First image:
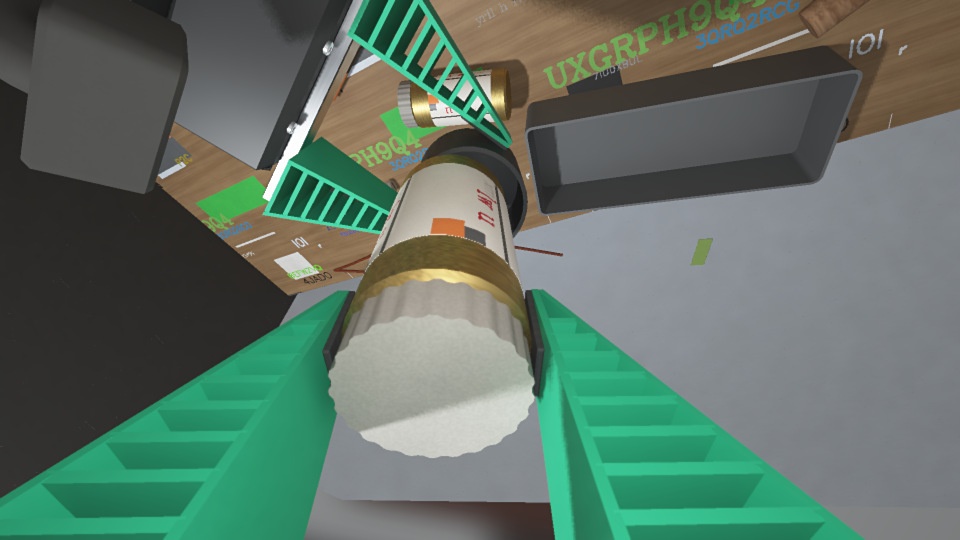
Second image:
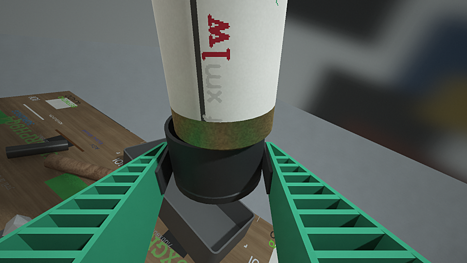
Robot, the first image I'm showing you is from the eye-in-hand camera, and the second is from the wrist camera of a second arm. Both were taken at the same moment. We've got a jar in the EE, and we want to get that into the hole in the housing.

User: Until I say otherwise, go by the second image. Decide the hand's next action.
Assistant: Move the jar 3.7 mm to the left and 5.9 mm further from the camera. Then guide it straight in.
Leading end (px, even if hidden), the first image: [452, 206]
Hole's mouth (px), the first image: [469, 206]
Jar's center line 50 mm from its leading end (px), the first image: [445, 268]
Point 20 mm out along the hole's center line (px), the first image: [468, 226]
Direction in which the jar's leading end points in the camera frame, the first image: [-0.02, -0.53, 0.85]
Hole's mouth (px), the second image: [216, 120]
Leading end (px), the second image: [223, 125]
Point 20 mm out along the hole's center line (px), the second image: [213, 79]
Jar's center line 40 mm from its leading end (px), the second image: [221, 28]
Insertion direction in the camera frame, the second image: [0.00, 0.86, 0.51]
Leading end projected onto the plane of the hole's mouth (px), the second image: [224, 125]
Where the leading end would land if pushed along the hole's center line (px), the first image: [452, 206]
